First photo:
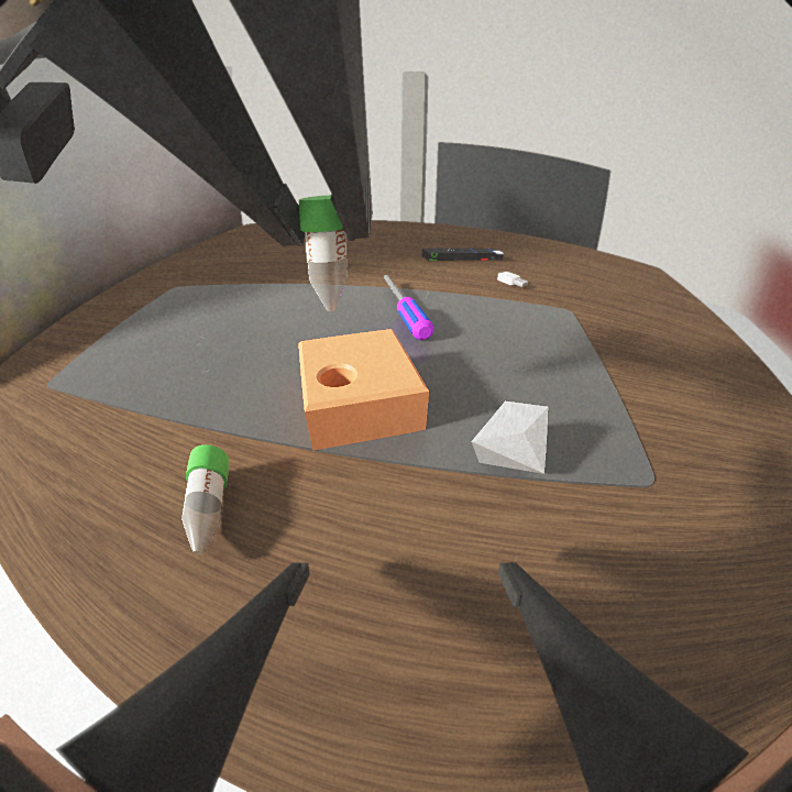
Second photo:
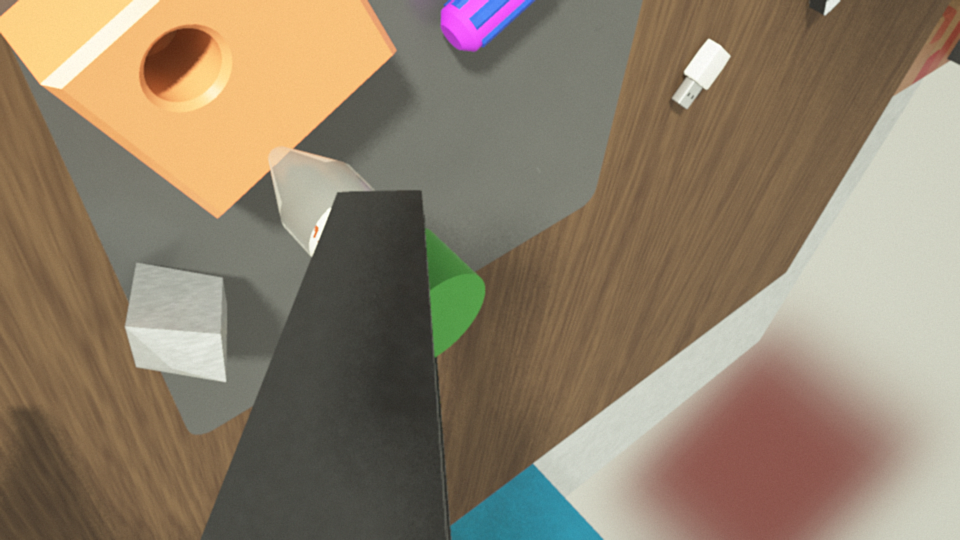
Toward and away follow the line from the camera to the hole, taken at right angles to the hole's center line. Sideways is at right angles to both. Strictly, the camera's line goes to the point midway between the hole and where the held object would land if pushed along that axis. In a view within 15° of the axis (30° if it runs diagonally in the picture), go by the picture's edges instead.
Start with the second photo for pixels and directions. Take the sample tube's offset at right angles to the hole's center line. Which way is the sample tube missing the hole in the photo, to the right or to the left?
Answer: It's missing it to the right.

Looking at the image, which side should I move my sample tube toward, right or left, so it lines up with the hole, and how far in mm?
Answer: Left, 1 mm

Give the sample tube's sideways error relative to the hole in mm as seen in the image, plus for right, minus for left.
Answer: +1 mm
